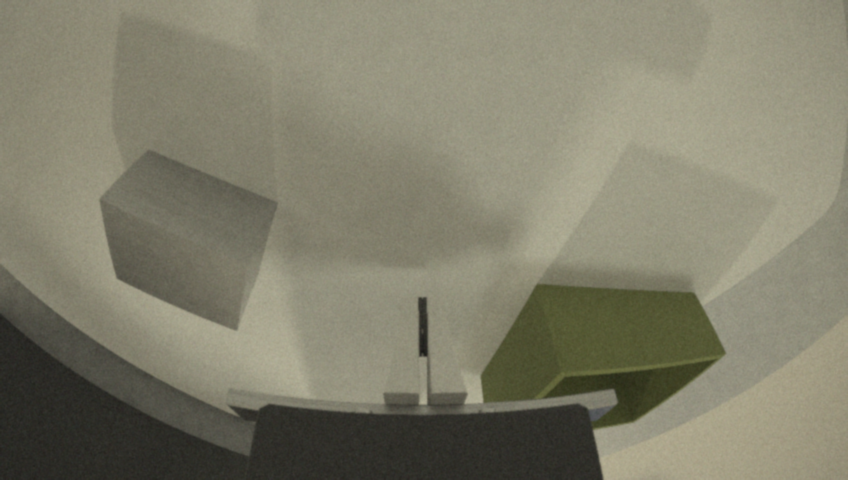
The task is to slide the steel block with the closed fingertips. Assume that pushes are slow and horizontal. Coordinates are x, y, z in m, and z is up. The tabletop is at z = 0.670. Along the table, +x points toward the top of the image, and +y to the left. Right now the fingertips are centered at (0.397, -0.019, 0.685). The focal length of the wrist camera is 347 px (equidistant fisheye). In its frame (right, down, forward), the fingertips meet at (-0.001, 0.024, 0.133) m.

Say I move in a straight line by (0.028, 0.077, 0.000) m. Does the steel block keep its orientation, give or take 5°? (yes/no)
yes
